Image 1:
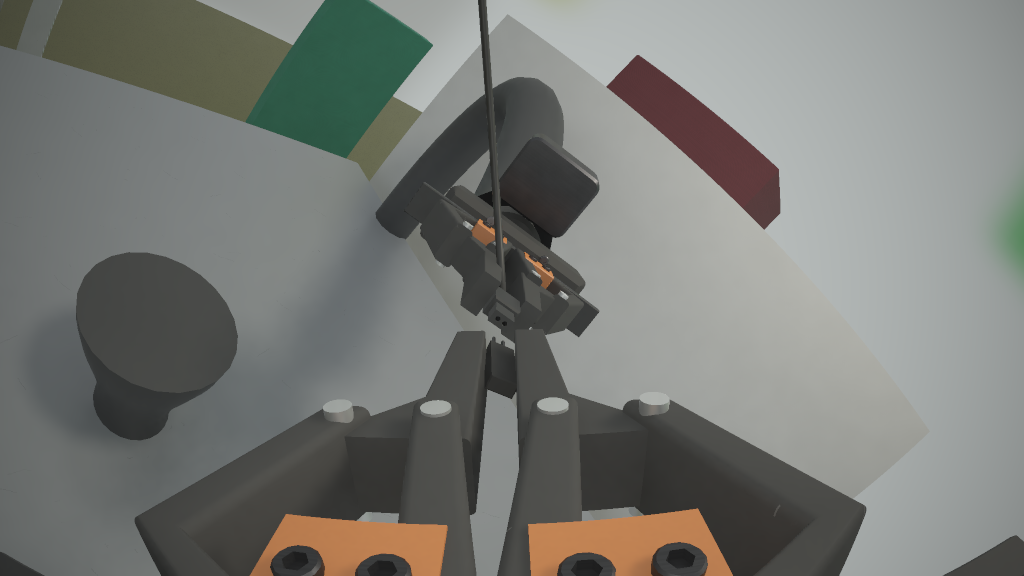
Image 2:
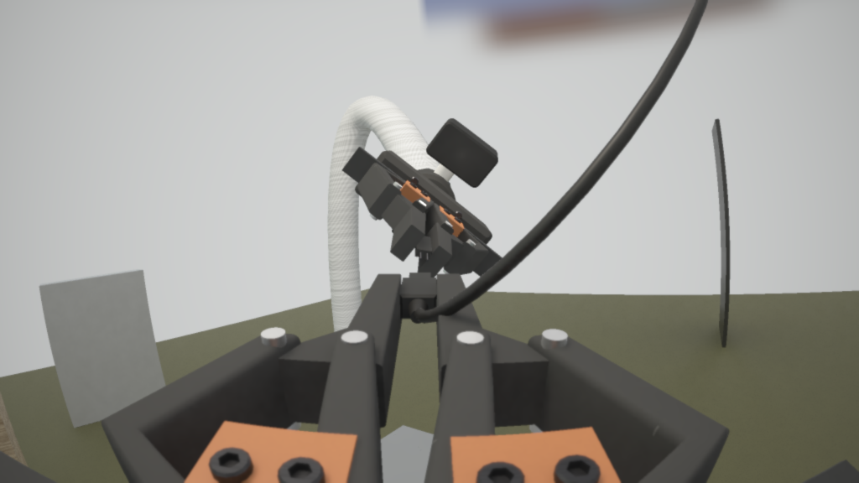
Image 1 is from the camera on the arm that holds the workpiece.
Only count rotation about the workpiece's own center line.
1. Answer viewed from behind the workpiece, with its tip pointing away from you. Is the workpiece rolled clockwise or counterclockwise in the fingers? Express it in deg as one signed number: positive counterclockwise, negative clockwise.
-27

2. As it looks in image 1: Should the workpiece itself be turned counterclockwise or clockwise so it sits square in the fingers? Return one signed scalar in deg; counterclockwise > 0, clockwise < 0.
27

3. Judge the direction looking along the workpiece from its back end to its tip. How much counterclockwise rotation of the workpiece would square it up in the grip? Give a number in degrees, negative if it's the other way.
27
